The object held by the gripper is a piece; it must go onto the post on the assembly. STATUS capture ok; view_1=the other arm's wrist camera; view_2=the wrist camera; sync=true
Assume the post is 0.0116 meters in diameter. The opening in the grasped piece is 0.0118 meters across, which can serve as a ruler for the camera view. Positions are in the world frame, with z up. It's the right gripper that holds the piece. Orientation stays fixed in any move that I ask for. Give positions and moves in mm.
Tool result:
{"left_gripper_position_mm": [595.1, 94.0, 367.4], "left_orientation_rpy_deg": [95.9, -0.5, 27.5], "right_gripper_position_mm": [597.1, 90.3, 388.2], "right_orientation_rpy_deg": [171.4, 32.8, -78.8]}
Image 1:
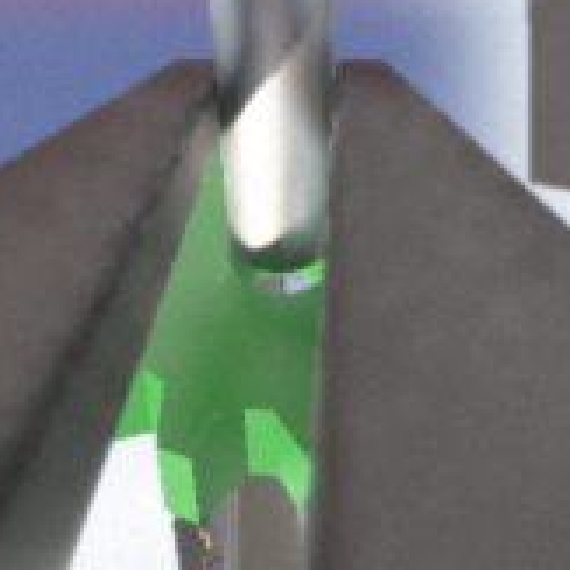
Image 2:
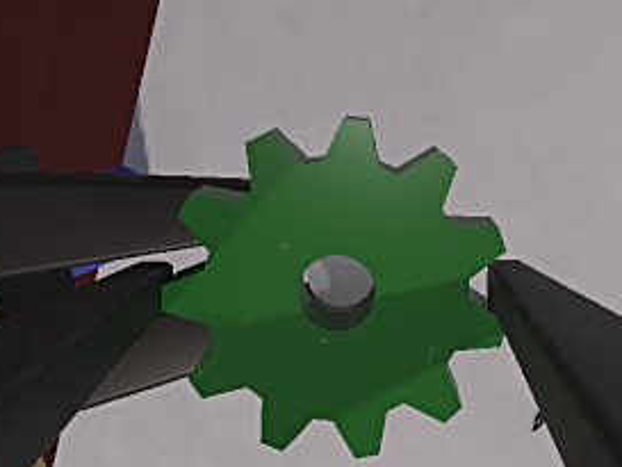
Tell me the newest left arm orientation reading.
[95.9, -0.5, 27.5]
